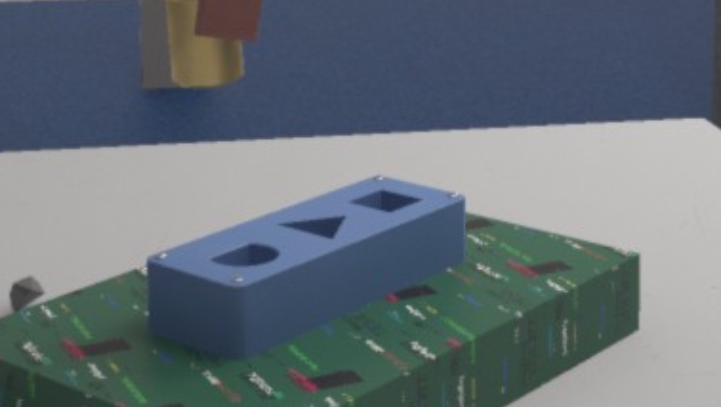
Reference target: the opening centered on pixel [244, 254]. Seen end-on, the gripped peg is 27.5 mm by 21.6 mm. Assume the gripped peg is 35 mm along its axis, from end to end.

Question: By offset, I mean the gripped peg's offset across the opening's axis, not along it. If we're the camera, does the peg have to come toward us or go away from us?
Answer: away from us

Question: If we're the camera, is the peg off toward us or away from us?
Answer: toward us

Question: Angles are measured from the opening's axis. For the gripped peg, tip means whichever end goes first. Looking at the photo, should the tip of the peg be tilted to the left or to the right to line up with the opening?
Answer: To the left.

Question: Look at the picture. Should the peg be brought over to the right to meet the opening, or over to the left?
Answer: right

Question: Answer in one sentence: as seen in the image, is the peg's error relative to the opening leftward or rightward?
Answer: Its error is leftward.

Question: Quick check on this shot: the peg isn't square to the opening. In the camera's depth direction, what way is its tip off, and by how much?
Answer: Away from the camera, 3°

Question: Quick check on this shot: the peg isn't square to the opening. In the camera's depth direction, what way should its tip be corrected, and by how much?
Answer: Toward the camera, 3°

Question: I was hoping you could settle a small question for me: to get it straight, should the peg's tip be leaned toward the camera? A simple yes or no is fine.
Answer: Yes
